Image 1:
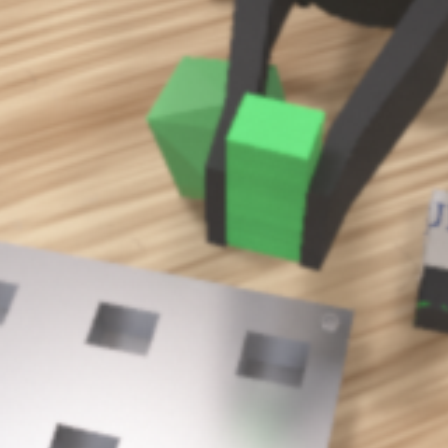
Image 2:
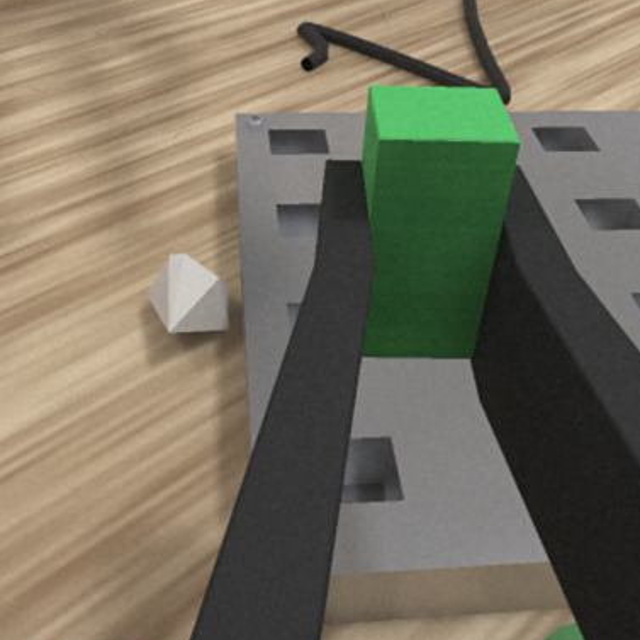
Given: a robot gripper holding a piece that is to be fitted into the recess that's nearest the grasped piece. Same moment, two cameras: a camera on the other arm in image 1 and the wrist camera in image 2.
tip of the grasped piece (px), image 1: (271, 232)
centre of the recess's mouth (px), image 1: (273, 359)
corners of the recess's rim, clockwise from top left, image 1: (246, 330), (311, 343), (300, 388), (235, 375)
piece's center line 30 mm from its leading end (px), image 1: (275, 138)
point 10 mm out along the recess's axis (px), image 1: (274, 338)
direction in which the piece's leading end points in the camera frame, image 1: [-0.04, 0.52, 0.85]
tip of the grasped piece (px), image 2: (407, 326)
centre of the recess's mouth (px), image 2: (351, 469)
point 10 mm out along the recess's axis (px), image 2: (356, 432)
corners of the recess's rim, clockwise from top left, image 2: (301, 440), (390, 436), (404, 500), (308, 505)
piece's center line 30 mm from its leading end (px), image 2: (436, 139)
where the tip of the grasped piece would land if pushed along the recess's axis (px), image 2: (377, 504)
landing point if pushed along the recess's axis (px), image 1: (266, 332)
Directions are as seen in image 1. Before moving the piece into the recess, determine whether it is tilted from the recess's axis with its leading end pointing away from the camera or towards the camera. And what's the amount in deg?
away, 1°
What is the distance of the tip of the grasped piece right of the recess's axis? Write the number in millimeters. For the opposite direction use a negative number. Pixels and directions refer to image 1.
-2.2
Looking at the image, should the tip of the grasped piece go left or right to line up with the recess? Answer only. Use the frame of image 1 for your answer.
right
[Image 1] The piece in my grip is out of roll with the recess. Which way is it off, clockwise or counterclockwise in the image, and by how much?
Clockwise, by 4°.
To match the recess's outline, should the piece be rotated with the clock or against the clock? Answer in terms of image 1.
against
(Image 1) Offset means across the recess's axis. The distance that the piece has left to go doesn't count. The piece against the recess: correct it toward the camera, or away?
toward the camera
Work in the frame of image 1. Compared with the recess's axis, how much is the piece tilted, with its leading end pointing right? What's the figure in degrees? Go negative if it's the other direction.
0
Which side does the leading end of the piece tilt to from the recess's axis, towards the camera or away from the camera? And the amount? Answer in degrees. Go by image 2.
towards, 1°
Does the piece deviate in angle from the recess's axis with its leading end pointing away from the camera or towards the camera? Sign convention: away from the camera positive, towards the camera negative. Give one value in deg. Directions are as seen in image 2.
-1
